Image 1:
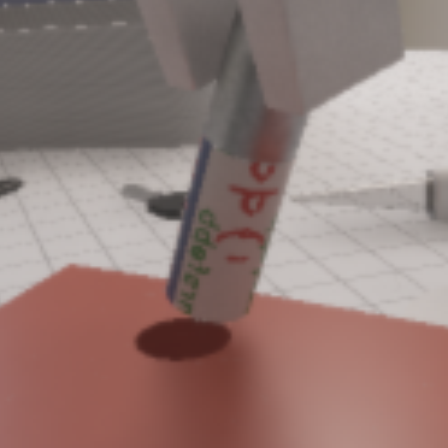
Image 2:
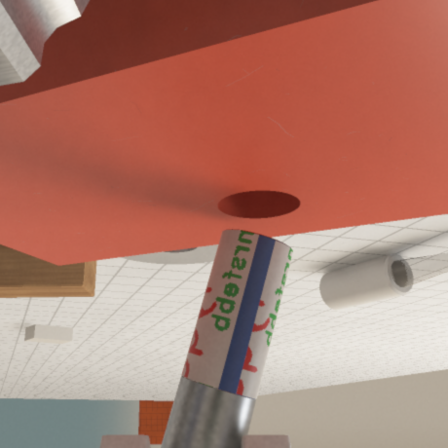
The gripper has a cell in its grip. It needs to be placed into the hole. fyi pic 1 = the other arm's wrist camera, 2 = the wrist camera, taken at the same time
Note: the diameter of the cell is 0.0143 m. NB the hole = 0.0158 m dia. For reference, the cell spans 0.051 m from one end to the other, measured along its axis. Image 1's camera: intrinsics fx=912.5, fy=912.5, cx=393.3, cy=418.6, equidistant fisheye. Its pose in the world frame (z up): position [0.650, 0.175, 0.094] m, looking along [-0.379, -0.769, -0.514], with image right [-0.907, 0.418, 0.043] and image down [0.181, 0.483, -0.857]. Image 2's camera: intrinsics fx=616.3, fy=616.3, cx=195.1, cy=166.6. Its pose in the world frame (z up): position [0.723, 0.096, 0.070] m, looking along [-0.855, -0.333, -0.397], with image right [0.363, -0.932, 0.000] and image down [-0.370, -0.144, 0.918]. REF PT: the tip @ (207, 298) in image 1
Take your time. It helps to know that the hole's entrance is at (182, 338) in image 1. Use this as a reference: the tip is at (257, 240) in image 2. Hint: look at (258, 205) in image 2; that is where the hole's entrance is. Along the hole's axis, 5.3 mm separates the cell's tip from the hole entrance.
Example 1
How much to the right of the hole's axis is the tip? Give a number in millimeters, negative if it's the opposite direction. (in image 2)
0
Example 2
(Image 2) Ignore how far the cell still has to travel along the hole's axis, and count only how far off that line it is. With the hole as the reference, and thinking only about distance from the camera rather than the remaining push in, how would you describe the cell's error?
Further from the camera than the target
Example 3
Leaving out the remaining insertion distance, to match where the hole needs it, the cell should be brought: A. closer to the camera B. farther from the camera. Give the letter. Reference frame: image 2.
A
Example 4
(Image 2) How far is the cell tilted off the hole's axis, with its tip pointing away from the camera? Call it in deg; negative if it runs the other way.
-4.9
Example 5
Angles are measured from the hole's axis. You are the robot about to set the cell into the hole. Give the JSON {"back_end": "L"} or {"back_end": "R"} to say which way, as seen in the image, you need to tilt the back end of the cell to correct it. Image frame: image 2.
{"back_end": "R"}
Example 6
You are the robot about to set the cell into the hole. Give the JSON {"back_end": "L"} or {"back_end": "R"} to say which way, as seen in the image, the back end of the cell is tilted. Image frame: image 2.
{"back_end": "L"}
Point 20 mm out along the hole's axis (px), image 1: (175, 220)
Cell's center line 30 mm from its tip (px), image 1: (253, 130)
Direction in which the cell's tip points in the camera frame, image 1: [-0.32, 0.75, 0.58]
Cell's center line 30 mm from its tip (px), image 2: (215, 397)
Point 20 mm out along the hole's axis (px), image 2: (263, 311)
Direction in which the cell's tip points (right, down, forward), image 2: [0.28, -0.92, 0.27]
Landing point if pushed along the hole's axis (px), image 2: (256, 214)
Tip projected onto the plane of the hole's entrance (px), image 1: (209, 328)
